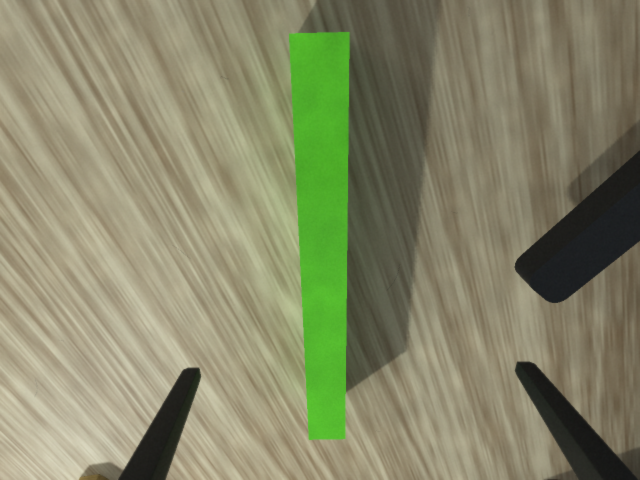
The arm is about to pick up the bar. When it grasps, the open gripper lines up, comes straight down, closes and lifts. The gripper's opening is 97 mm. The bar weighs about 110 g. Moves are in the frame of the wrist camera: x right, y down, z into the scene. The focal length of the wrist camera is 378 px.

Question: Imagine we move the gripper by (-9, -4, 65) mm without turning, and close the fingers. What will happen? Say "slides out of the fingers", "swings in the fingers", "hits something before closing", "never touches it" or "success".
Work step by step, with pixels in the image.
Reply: Open fingertips: (225, 317) and (427, 313)
Their height above the table: 25 mm
Way in: clear.
The fingers overlap it by 6 mm from their tips.
Width at the pads: 19 mm
Once gripped, the pads press on it head-on.
Weight: about 110 g
Center of mass: (323, 269), 20 mm horizontally from the middle of where it's gripped
The pads can hold that.
Answer: success

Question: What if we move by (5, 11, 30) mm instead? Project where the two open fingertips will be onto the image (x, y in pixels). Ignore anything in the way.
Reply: (238, 372) and (488, 367)

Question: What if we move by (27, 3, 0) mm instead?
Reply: (287, 381) and (603, 375)
